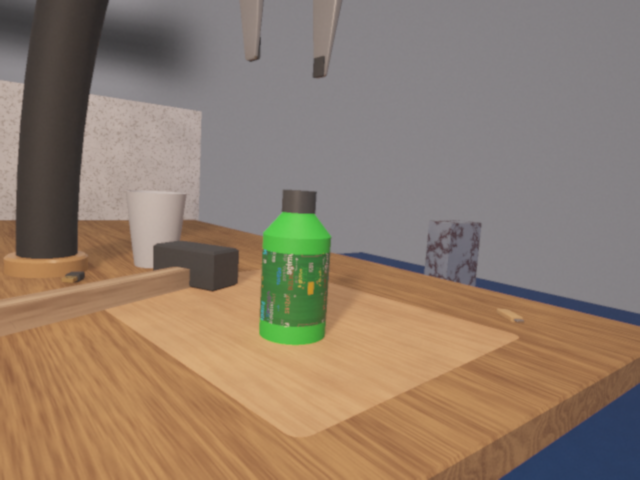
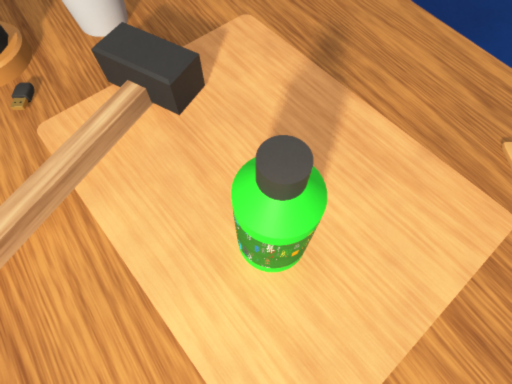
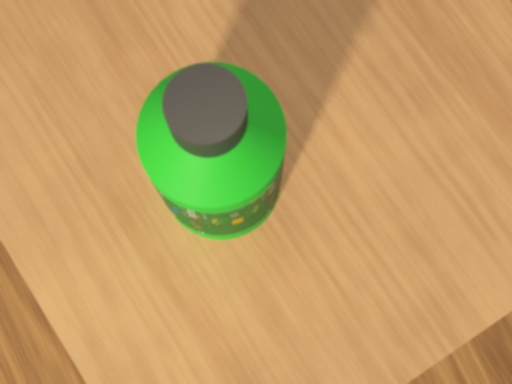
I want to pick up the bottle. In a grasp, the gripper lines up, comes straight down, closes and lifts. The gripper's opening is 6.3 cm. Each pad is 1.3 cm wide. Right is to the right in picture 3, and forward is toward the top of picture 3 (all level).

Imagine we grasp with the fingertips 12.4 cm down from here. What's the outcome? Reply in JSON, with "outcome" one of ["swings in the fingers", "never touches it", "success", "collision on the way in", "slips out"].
{"outcome": "slips out"}
